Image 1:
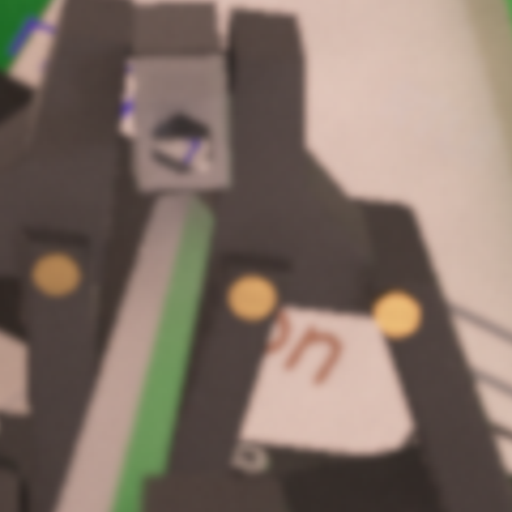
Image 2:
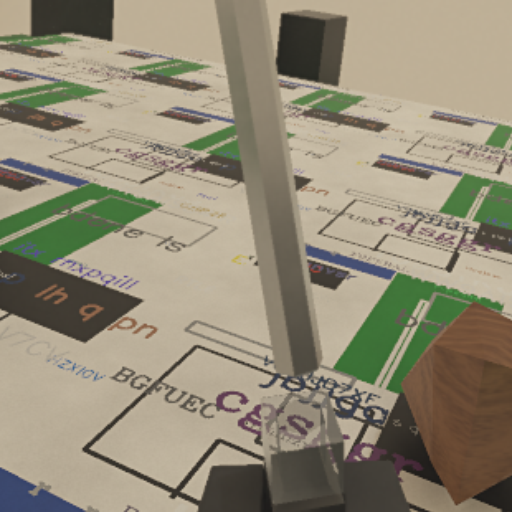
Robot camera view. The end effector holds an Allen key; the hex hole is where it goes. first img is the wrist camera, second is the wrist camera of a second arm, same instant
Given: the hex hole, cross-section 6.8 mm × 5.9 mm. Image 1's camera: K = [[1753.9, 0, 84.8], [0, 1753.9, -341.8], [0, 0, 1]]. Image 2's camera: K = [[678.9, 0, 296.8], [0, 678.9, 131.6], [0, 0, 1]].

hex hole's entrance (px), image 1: (181, 143)
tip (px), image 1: (181, 221)
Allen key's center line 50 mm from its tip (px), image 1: (121, 451)
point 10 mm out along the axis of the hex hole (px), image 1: (184, 197)
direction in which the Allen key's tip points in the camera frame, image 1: [0.13, 0.03, 0.99]
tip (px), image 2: (299, 367)
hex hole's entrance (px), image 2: (300, 416)
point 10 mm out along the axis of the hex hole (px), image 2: (298, 349)
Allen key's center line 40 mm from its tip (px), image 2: (246, 38)
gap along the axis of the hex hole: 9.4 mm
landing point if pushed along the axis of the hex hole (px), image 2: (301, 431)
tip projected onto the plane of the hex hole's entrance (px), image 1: (179, 169)

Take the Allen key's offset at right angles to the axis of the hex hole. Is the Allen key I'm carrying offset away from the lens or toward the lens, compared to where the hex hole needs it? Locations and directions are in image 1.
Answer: It's offset away from the lens.

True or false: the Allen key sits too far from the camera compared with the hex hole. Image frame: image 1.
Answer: True

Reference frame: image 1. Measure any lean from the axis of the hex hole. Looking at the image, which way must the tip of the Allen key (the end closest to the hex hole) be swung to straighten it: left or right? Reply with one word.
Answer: left

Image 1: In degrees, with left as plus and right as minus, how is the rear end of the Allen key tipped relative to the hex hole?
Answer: +5°

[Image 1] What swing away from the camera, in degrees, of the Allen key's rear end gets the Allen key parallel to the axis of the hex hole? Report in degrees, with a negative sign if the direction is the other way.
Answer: 14

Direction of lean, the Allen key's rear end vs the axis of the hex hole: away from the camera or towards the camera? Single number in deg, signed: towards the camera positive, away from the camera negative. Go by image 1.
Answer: 14

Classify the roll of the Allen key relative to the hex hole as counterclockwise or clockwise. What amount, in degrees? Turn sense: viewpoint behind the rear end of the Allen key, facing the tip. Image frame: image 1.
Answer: clockwise, 21°

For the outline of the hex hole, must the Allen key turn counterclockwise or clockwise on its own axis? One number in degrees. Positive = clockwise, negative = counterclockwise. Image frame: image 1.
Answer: -21

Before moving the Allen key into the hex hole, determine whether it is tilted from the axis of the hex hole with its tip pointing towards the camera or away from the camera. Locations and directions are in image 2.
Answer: towards

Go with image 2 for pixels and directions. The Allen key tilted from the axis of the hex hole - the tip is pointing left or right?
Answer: right

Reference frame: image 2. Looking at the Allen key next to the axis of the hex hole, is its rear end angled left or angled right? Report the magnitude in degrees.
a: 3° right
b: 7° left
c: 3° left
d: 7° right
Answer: b
